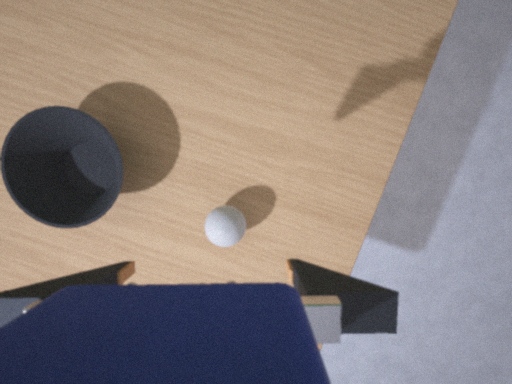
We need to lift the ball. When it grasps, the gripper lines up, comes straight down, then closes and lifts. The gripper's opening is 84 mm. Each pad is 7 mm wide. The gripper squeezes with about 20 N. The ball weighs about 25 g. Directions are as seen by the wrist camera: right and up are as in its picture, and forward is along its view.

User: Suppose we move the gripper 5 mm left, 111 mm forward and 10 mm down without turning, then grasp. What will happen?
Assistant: It slips out as the fingers close.
